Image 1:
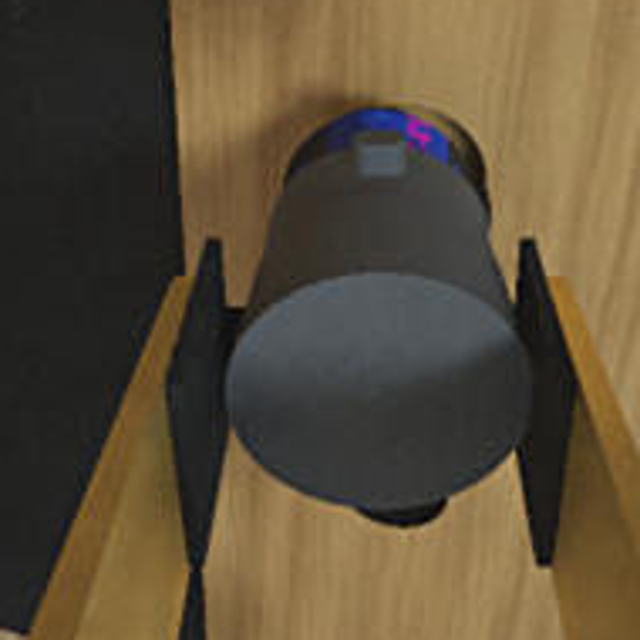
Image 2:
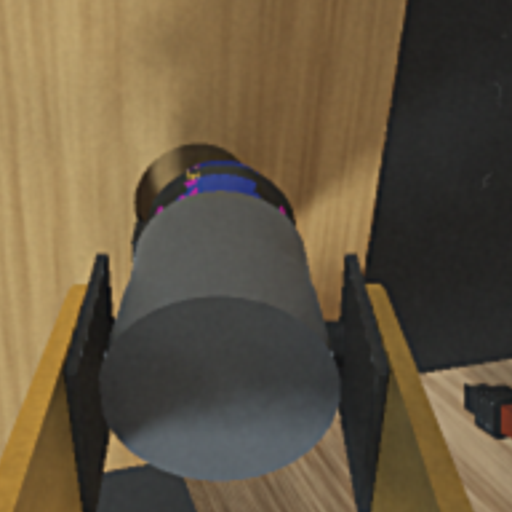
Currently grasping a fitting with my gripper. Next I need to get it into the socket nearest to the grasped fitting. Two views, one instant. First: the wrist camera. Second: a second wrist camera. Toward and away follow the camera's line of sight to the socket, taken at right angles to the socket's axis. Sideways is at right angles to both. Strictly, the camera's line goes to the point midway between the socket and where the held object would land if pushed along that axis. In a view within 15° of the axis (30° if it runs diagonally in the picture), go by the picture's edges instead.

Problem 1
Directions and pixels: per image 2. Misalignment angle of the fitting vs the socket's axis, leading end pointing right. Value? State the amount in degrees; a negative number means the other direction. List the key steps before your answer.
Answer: Leading end at (221, 208)
30 mm back along its center line: (220, 310)
If it were straight, that would be at (275, 306)
The difference has a component of 50.3 px left
At about 6.87 px/mm, that's 50.3 / 6.87 = 7.3 mm
Its back end leans asin(7.3 / 30) = 14° that way, so its leading end points right
Final answer: 14
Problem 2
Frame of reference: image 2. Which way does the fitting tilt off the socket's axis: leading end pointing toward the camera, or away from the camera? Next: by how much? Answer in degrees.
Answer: 7° away
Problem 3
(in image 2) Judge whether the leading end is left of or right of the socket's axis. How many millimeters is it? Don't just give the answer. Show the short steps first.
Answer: Leading end at (221, 208), socket at (193, 198)
Gap along the axis ≈ 2.7 mm
Pushed straight in, it lands at (217, 201)
Its miss has a component of 20.1 px right
Scale that way ≈ 5.49 px/mm
Offset = 20.1 / 5.49 = 3.7 mm
Final answer: 3.7 mm right
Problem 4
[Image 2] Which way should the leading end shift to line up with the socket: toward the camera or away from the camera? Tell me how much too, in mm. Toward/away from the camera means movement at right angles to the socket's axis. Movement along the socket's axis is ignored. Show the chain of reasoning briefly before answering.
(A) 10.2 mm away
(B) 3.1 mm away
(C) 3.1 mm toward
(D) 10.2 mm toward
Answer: Image 2: leading end at (221, 208), socket at (193, 198)
Image 1: leading end at (377, 168), socket at (412, 173)
Let g be the gap along the axis, d the offset away from image 2's camera, and s the offset to the right in image 2
s ≈ 3.7 mm
In image 2 it looks 4.0 mm out along the axis: 0.52 g + 0.86 d - 0.02 s = 4.0
In image 1 it looks 1.8 mm out along the axis: 0.51 g - 0.6 d + 0.61 s = 1.8
Solving: g = 2.7 mm, d = 3.1 mm
Final answer: C
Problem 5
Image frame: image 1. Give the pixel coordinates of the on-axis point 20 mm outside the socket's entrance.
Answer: (376, 245)
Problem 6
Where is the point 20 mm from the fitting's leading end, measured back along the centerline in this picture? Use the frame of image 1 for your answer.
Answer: (378, 246)
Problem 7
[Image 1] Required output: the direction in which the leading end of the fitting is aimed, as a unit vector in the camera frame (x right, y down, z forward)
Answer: [0.00, -0.47, 0.88]
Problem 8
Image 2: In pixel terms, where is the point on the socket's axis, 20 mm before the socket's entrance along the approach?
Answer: (222, 256)
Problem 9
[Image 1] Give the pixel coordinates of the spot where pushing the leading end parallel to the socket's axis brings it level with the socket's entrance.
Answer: (382, 160)
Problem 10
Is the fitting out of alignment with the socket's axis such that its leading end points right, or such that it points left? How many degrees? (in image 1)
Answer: 14° left
